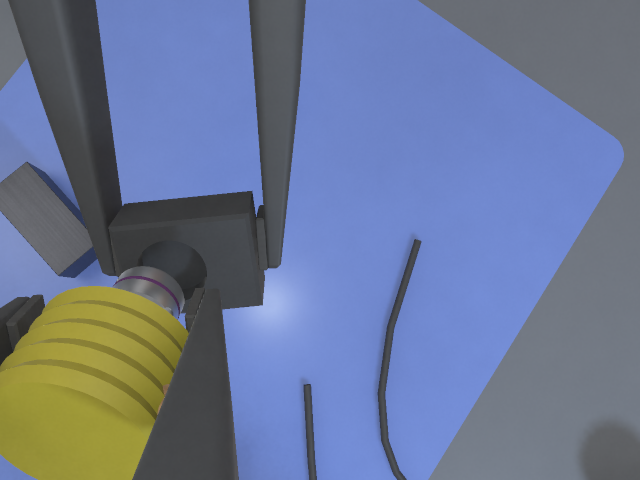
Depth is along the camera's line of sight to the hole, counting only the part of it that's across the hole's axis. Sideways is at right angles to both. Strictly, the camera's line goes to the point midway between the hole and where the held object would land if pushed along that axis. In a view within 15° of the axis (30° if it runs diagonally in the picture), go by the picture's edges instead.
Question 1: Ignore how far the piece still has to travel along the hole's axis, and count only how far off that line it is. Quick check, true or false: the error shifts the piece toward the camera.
False
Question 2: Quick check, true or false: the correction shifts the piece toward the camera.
True
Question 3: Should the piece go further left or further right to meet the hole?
right
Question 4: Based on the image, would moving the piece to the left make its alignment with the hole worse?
Yes
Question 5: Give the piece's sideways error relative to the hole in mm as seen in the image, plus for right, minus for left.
-2.8 mm
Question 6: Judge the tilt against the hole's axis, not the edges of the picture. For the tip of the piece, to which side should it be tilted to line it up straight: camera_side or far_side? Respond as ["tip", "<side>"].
["tip", "far_side"]
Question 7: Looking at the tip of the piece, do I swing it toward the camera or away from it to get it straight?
Away
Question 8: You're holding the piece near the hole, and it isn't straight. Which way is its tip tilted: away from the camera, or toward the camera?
toward
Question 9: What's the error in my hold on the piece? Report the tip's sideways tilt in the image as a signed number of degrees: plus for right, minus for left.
4.6°
